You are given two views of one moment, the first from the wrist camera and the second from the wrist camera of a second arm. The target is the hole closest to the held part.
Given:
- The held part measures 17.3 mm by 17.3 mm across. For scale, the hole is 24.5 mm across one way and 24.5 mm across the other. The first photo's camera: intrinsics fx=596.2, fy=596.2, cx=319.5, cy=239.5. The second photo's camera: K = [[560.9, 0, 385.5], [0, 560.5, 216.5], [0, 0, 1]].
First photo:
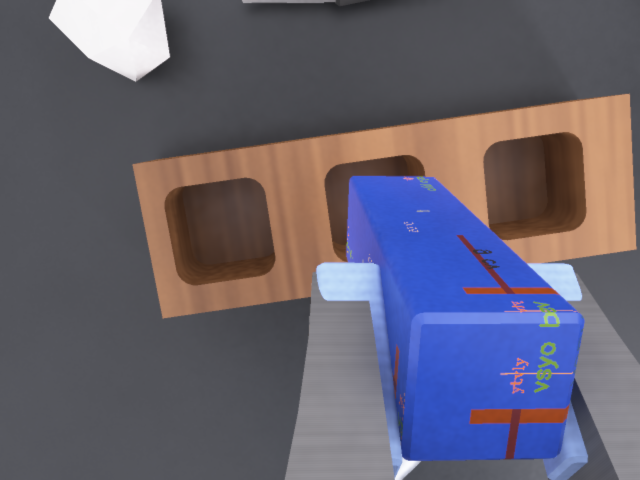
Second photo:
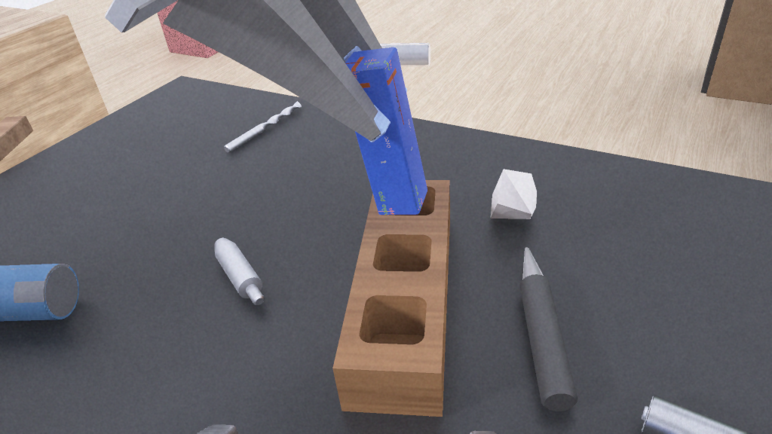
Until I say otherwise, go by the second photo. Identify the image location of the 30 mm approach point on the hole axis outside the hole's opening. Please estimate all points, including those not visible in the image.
[398, 196]

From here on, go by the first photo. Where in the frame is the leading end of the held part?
[390, 217]

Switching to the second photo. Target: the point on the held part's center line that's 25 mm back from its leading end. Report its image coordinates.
[390, 151]

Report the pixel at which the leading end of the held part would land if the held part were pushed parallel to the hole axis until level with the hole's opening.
[407, 250]

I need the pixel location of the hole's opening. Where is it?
[402, 252]

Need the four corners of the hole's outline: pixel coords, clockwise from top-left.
[378, 234], [432, 234], [429, 272], [371, 270]

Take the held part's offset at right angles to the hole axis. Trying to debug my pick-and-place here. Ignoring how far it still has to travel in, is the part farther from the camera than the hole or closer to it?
Farther

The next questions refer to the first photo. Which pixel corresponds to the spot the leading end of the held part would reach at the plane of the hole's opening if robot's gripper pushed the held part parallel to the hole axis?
[373, 202]

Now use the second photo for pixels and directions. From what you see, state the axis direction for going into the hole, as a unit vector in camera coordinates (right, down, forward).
[0.08, 0.79, 0.61]

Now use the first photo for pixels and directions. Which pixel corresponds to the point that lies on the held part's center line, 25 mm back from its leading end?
[415, 262]

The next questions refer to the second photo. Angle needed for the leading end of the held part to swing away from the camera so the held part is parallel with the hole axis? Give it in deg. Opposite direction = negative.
1.5

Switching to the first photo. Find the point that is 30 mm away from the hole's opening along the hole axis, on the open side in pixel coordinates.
[399, 229]

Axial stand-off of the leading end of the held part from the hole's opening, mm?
26.0 mm

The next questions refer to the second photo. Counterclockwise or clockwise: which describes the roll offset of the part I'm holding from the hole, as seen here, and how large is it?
Clockwise, 9.0°.

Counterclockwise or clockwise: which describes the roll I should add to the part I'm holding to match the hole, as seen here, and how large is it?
Counterclockwise, 9.0°.

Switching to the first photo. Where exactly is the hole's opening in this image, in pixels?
[378, 209]

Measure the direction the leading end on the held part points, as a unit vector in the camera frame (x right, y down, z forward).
[-0.05, -0.32, 0.95]

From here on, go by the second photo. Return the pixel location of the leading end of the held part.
[403, 203]

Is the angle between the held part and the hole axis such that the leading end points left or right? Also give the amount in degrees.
8.2 degrees right

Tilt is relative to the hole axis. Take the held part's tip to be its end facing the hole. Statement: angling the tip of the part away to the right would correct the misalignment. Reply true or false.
false

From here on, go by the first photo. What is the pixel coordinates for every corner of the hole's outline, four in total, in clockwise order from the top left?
[321, 166], [422, 152], [433, 251], [335, 265]

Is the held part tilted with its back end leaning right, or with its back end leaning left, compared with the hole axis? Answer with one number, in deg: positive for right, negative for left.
0.8
